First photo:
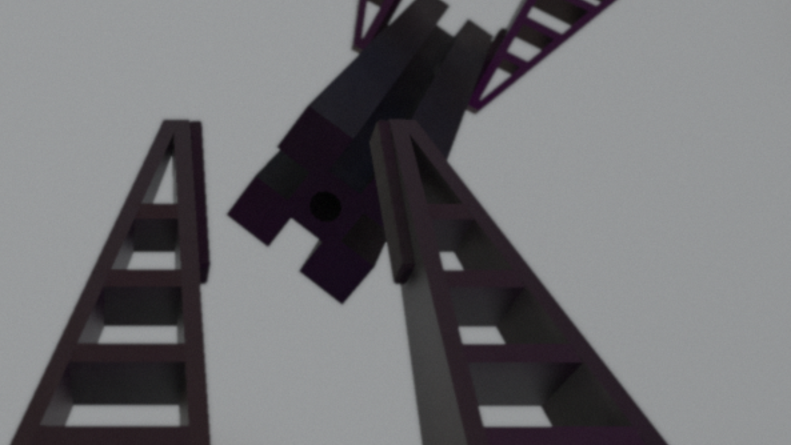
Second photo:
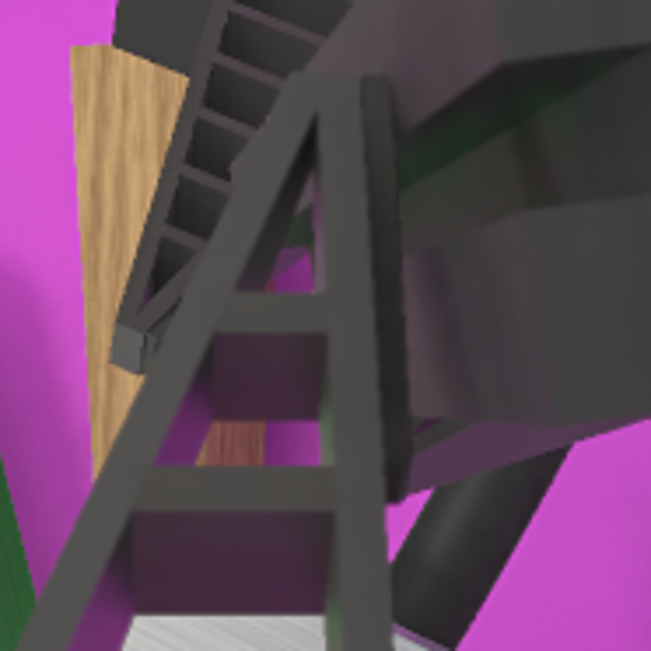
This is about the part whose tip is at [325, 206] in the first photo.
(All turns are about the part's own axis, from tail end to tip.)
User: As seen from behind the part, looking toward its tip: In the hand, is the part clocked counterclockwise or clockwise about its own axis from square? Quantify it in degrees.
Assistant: counterclockwise, 8°
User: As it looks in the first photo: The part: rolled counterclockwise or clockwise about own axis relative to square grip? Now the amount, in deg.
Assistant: clockwise, 8°
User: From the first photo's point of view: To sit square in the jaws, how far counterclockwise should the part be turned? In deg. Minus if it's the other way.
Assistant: 8
